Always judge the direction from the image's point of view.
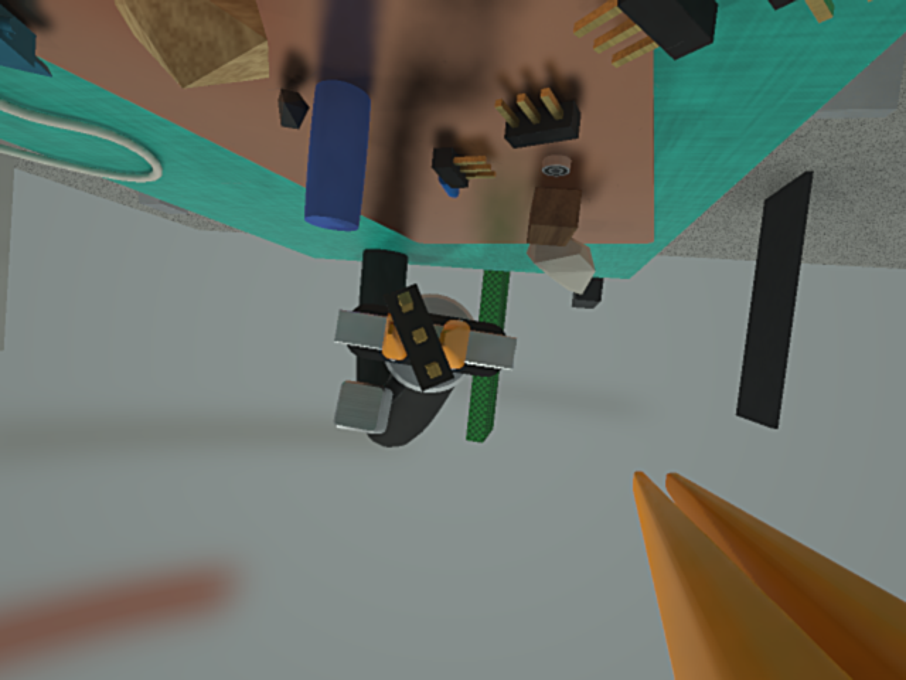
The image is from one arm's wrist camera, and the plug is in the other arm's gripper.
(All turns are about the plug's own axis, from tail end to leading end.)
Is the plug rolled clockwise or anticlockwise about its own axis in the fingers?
anticlockwise
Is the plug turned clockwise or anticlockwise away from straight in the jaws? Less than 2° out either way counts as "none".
anticlockwise
